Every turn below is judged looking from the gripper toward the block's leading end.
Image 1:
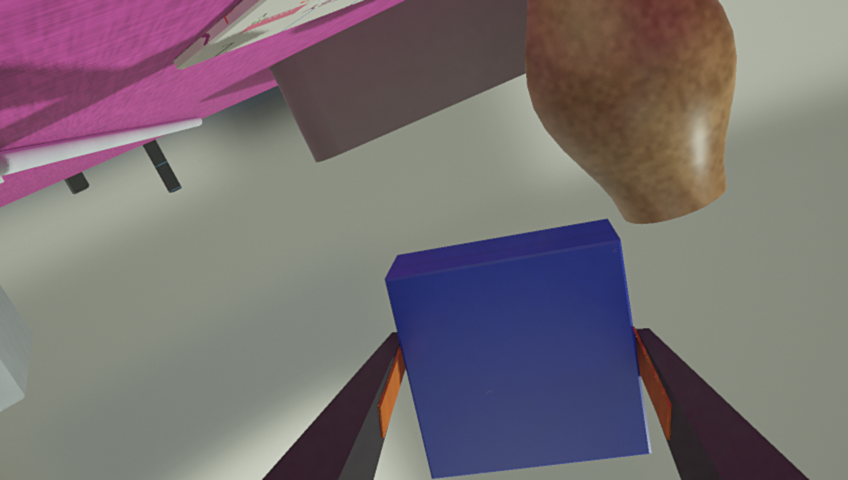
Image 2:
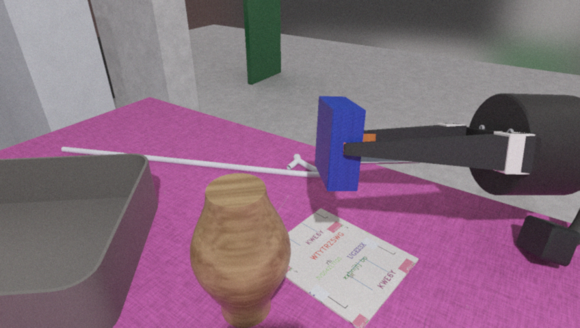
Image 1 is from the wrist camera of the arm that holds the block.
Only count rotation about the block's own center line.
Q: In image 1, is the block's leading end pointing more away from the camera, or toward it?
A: Away
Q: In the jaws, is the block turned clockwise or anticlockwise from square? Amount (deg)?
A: 8° anticlockwise
